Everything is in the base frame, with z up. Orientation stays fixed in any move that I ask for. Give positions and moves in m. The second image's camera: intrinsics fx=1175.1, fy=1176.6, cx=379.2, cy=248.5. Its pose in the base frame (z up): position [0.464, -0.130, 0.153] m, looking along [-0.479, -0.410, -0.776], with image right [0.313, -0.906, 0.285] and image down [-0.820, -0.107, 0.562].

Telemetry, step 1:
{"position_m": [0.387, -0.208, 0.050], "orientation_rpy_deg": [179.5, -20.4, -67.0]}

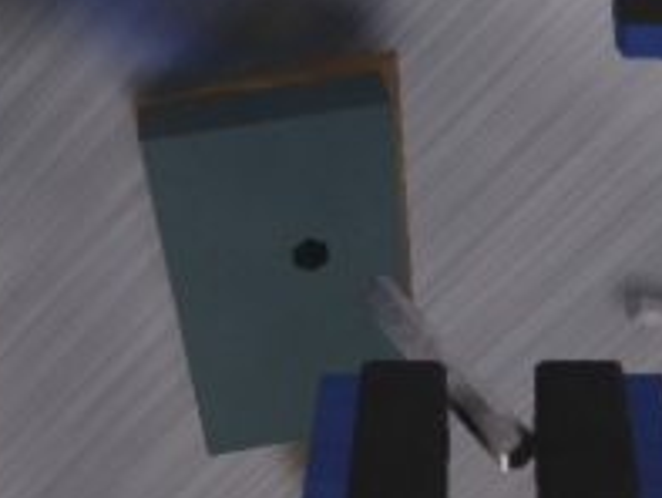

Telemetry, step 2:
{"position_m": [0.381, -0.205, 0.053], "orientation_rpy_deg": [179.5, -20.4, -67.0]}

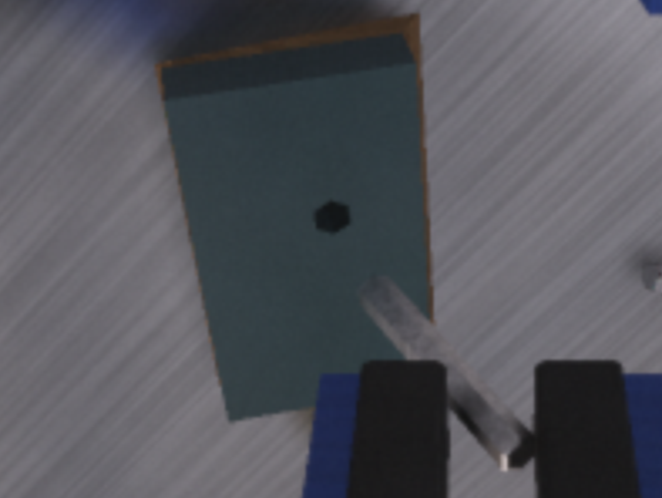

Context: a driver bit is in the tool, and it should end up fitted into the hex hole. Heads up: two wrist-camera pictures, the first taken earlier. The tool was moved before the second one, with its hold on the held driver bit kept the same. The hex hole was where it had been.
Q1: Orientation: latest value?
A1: [179.5, -20.4, -67.0]
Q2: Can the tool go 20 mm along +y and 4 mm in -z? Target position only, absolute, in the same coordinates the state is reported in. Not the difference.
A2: [0.381, -0.185, 0.049]
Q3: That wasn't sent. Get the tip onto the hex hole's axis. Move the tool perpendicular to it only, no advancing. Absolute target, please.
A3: [0.383, -0.201, 0.053]
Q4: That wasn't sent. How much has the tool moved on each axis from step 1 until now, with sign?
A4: [-0.006, 0.003, 0.003]
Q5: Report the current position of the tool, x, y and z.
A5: [0.381, -0.205, 0.053]
